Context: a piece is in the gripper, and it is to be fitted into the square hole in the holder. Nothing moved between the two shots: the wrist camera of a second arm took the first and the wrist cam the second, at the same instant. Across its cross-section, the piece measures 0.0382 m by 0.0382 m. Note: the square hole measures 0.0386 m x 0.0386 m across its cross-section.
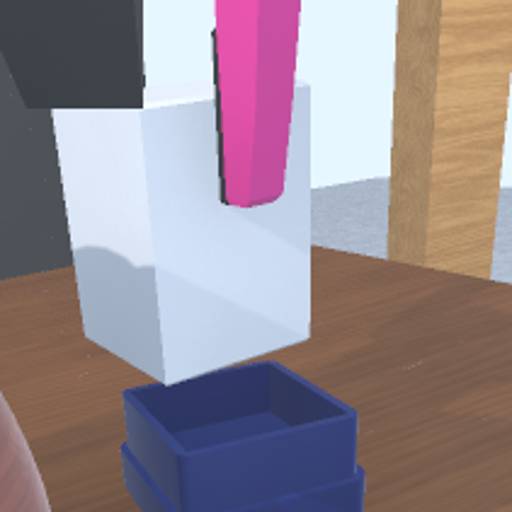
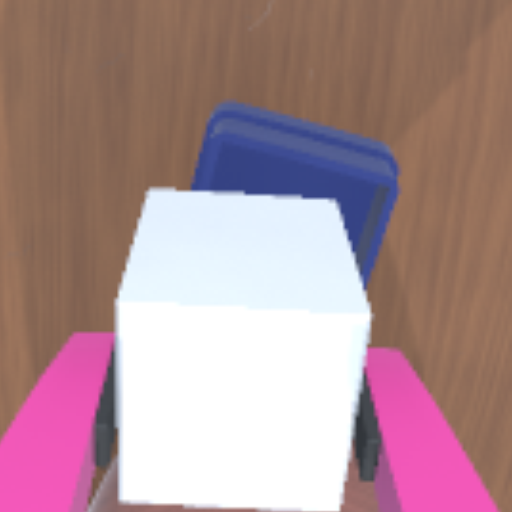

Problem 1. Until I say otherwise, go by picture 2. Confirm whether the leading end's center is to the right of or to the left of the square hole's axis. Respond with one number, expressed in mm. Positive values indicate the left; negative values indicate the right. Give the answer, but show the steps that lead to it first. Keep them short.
Leading end at [236, 277], square hole at [283, 242]
Gap along the axis ≈ 13.8 mm
Pushed straight in, it lands at [239, 254]
Its miss has a component of 43.7 px to the left
Scale that way ≈ 4.4 px/mm
Offset = 43.7 / 4.4 = 9.9 mm
Answer: 9.9
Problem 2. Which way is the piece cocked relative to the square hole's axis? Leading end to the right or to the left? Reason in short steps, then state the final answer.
Leading end at [236, 277]
50 mm back along its center line: [236, 405]
If it were straight, that would be at [224, 395]
The difference has a component of 12.9 px to the right
At about 6.17 px/mm, that's 12.9 / 6.17 = 2.1 mm
Its rear end leans asin(2.1 / 50) = 2° that way, so its leading end points to the left
Answer: left
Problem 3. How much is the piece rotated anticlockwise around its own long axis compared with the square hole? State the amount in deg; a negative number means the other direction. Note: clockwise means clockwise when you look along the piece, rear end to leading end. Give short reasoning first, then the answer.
Across its leading end, its midline runs from [151, 272] to [321, 282]
Matched to the square hole, that would run from [153, 257] to [318, 296]
So it's rolled about 11° anticlockwise
Answer: 11
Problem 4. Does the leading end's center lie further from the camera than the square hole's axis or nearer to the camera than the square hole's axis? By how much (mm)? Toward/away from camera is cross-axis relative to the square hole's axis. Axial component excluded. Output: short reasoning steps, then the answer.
Picture 2: leading end at [236, 277], square hole at [283, 242]
Picture 1: leading end at [193, 340], square hole at [232, 401]
Let g be the gap along the axis, d the offset away from picture 2's camera, and s the offset to the right in picture 2
s ≈ -9.9 mm
In picture 2 it looks 7.1 mm out along the axis: 0.34 g + 0.94 d + 0.07 s = 7.1
In picture 1 it looks 15.0 mm out along the axis: 0.92 g - 0.23 d - 0.31 s = 15.0
Solving: g = 13.8 mm, d = 3.3 mm
Answer: 3.3 mm further
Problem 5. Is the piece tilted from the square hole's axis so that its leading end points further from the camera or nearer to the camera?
nearer
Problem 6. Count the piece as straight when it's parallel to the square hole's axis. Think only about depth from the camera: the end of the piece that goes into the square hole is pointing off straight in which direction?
Toward the camera
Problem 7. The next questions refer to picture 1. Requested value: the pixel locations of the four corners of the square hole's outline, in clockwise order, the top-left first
[130, 391], [268, 362], [349, 413], [186, 451]
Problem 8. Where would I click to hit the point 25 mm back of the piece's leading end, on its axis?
[185, 234]
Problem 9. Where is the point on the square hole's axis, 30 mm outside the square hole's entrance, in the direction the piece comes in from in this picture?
[226, 275]
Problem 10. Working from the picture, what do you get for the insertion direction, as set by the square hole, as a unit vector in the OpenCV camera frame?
[0.08, 0.90, 0.43]
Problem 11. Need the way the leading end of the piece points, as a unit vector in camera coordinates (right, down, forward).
[0.08, 0.88, 0.47]
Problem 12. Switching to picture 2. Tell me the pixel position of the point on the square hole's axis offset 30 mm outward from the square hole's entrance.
[284, 295]
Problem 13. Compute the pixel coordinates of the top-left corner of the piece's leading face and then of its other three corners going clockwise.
[153, 191], [331, 202], [312, 356], [149, 347]
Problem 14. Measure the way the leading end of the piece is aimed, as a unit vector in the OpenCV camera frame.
[0.00, -0.51, 0.86]
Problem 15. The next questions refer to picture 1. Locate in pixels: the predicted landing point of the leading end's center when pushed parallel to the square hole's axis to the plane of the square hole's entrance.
[197, 394]
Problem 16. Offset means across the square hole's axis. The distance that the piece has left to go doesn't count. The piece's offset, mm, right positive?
-8.4 mm
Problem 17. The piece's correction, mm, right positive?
8.4 mm
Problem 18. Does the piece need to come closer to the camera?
Yes.
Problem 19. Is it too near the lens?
No
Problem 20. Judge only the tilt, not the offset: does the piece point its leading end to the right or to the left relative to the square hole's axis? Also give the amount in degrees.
0 degrees
